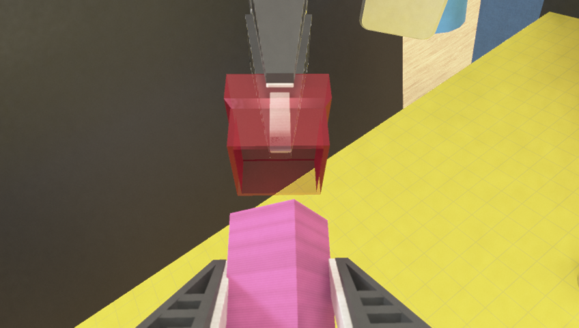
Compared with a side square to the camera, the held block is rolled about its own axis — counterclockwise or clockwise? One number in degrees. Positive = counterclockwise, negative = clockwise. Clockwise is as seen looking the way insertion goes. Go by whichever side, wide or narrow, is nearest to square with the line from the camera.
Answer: 31
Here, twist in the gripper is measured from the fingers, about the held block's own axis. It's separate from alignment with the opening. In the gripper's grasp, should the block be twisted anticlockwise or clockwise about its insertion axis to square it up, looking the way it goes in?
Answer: Clockwise
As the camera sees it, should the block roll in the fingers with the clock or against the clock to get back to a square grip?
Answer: with the clock
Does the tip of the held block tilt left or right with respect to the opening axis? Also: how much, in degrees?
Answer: 0°
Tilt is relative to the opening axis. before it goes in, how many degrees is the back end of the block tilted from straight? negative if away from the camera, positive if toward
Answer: -7°
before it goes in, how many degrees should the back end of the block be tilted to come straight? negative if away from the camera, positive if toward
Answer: +7°
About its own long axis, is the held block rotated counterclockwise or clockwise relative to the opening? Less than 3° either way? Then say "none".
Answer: counterclockwise
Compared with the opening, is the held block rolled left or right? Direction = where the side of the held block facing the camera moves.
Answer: left
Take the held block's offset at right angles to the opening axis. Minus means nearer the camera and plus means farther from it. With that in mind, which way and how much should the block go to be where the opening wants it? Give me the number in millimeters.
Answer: -7.4 mm
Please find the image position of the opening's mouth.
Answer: (278, 173)
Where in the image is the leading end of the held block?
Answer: (280, 216)
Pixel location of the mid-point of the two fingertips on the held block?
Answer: (280, 270)
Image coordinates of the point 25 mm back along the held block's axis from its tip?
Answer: (281, 322)
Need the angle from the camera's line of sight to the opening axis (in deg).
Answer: 58°
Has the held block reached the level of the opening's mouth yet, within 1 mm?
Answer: no
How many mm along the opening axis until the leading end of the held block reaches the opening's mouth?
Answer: 8.7 mm
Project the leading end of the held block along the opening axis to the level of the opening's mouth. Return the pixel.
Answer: (280, 187)
